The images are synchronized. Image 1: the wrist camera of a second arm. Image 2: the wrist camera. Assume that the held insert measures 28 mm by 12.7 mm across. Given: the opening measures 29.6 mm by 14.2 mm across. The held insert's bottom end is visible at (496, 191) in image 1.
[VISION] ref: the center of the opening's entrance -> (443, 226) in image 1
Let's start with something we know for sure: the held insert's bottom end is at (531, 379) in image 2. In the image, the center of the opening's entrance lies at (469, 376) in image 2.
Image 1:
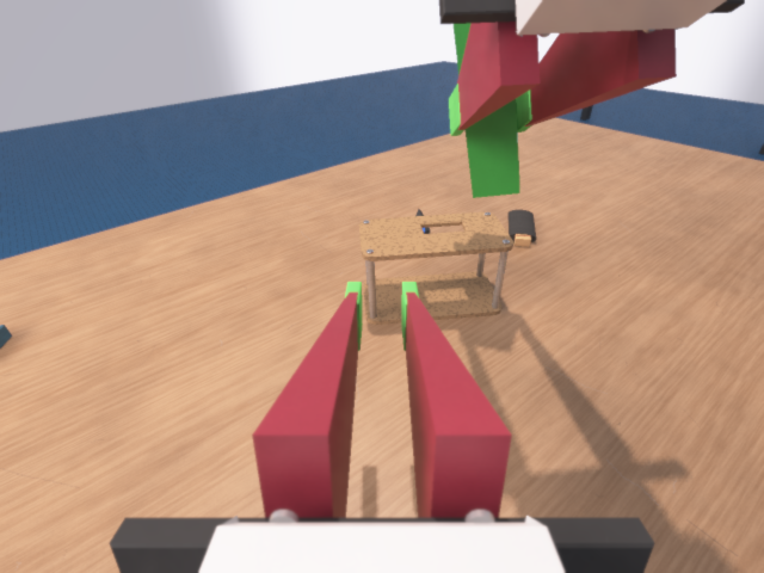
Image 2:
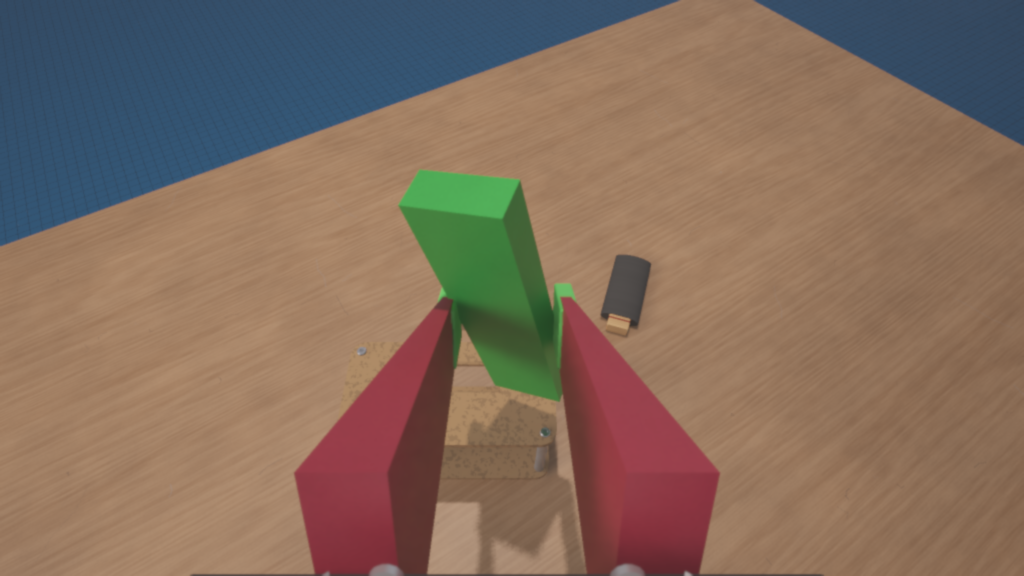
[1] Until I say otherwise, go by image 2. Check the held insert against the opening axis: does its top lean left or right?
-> left
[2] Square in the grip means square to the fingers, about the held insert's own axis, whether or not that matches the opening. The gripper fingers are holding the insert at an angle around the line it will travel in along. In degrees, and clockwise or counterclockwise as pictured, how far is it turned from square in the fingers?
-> 20 degrees, clockwise
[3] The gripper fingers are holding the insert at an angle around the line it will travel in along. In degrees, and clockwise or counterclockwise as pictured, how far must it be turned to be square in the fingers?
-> 20 degrees, counterclockwise
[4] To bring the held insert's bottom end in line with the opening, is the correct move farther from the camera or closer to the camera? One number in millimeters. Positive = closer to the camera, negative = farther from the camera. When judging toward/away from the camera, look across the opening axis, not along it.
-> -17.3
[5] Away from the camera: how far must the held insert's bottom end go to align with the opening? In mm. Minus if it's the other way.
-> 17.3
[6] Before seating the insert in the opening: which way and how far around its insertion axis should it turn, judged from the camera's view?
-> counterclockwise 20°
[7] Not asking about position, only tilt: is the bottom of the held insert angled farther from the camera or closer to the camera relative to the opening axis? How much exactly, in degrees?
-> closer, 1°
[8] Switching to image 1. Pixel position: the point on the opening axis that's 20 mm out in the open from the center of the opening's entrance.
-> (445, 200)
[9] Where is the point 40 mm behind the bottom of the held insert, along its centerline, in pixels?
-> (491, 127)
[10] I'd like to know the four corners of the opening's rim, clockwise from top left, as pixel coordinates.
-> (421, 223), (462, 220), (467, 230), (424, 233)
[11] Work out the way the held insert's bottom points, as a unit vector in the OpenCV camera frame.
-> [0.23, 0.78, 0.58]
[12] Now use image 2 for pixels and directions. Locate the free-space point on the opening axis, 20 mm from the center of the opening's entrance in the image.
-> (466, 357)
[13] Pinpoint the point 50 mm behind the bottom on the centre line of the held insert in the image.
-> (506, 315)
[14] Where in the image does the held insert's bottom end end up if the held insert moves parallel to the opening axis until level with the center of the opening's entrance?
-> (528, 409)
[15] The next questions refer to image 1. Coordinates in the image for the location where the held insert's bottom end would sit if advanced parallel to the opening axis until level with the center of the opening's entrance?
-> (490, 235)
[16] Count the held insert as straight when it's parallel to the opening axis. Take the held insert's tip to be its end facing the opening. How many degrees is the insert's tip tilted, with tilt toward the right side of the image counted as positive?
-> 11°
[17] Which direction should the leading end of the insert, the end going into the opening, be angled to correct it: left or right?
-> left
